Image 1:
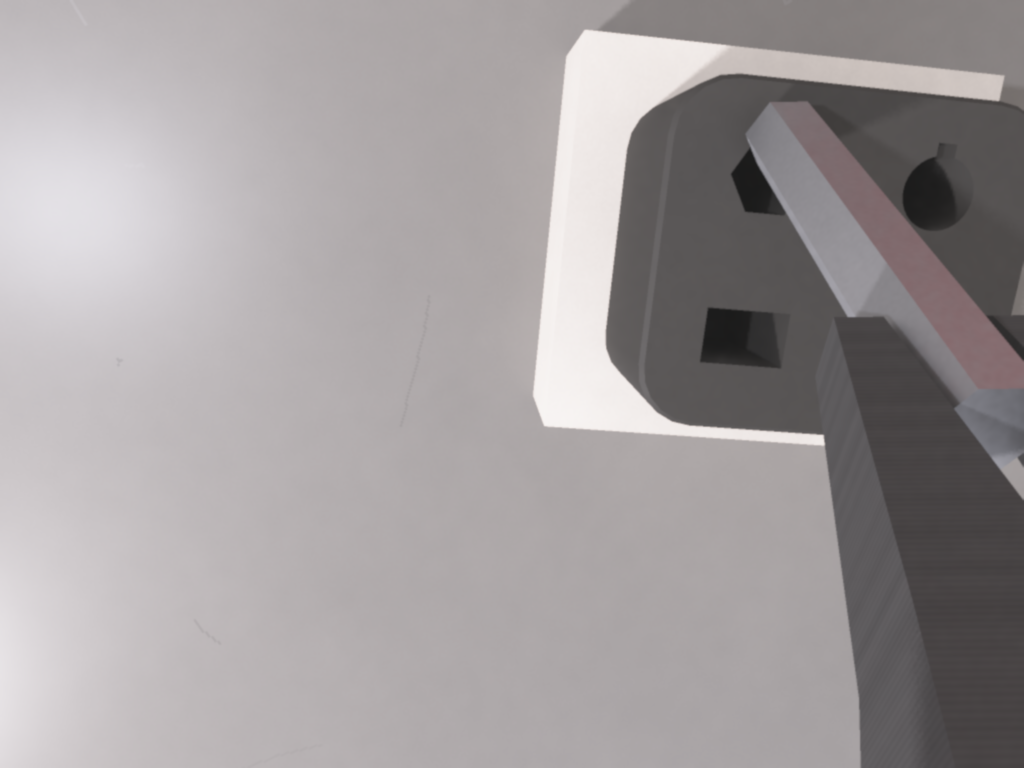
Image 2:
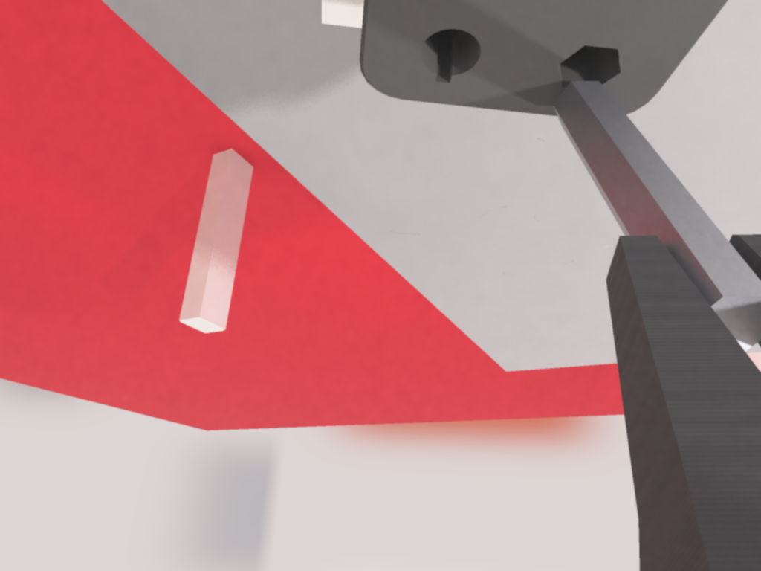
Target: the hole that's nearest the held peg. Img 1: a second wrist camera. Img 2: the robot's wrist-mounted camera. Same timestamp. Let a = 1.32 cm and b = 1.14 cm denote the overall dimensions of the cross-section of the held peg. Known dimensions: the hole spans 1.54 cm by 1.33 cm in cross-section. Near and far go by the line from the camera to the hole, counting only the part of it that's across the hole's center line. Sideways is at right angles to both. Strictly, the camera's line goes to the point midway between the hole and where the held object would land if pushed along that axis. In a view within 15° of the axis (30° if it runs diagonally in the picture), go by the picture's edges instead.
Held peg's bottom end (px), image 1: (781,133)
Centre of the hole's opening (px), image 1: (770,177)
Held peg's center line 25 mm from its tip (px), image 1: (825,195)
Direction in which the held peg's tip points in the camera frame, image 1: [0.00, -0.64, 0.77]
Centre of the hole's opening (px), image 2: (589,69)
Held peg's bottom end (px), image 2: (580,104)
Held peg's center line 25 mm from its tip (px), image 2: (611,151)
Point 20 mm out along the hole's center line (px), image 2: (597,138)
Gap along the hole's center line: 3.9 mm
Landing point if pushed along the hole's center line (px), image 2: (578,92)
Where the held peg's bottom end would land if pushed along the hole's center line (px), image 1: (773,135)
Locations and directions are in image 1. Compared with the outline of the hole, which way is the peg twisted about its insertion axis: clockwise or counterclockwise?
It's twisted counterclockwise.
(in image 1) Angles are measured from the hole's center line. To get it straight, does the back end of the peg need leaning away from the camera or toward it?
Away from the camera
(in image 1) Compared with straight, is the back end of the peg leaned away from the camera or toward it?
Toward the camera
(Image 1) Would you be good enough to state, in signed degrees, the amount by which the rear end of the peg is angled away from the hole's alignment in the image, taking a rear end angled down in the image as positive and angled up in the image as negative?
+26°
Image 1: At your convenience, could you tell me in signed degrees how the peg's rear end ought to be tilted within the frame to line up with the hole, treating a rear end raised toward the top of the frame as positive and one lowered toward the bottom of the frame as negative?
+26°
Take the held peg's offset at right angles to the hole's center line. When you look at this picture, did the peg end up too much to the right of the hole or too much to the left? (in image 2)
left
